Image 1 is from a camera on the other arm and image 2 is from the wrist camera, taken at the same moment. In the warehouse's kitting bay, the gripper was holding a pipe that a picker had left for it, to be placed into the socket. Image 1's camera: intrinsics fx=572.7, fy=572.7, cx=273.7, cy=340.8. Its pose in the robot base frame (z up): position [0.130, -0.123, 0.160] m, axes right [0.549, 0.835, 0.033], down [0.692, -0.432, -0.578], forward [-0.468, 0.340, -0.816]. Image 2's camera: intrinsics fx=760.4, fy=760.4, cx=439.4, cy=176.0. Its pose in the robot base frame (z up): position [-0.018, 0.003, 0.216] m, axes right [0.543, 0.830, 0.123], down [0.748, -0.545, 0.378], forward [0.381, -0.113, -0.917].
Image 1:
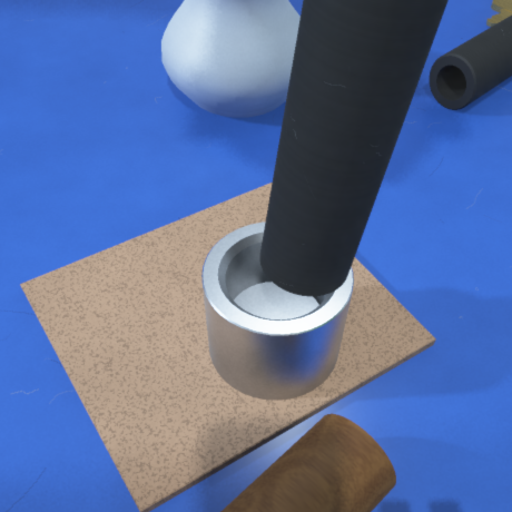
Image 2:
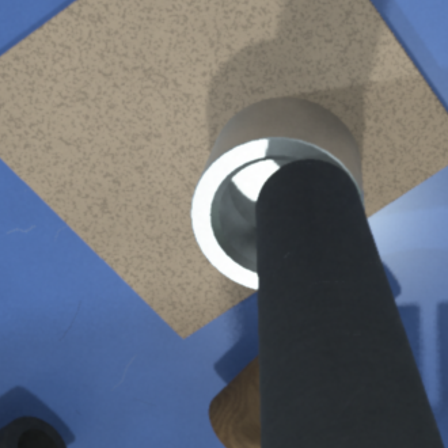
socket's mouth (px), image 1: (278, 273)
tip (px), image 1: (304, 261)
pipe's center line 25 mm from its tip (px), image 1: (322, 192)
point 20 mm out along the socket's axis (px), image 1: (281, 220)
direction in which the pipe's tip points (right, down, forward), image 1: [-0.14, 0.57, 0.81]
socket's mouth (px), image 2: (279, 218)
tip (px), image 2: (308, 207)
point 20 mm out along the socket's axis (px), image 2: (273, 256)
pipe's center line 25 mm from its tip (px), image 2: (316, 253)
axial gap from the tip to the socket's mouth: 1.5 mm
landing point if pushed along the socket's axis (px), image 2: (308, 204)
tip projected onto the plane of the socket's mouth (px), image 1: (304, 265)
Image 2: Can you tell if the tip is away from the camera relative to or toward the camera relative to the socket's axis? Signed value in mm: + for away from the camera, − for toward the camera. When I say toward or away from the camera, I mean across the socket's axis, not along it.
-4.7
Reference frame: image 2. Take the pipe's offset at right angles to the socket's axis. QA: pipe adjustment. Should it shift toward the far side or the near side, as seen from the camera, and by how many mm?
Far side, 4.7 mm
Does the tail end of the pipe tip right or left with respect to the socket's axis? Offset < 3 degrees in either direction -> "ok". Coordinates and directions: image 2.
right
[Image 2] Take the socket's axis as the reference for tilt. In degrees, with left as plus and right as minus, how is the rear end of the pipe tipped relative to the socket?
-6°
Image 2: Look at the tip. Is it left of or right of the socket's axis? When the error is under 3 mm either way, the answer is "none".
right
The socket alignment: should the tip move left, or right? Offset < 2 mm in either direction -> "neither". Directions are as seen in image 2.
left
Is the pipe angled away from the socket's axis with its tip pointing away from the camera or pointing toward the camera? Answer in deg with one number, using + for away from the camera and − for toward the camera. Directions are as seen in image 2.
1
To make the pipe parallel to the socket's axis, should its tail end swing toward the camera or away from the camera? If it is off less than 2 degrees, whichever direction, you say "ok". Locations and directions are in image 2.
ok
